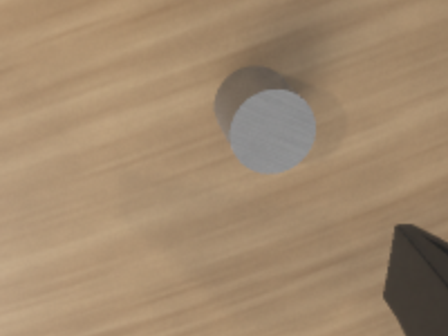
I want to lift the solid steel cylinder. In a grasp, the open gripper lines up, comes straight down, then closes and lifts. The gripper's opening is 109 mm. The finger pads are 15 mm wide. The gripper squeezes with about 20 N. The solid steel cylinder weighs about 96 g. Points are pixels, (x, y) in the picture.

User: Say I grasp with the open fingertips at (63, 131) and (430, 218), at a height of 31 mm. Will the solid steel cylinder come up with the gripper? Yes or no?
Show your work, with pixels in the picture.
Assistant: Way in: clear.
Between the pads: nothing. They close 4 mm short of it.
Answer: No
